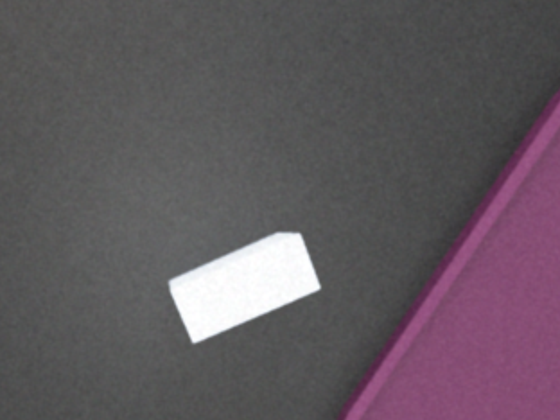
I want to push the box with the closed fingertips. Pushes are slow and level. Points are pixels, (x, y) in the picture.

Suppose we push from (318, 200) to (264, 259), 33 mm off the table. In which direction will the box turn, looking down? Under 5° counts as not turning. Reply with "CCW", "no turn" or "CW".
no turn
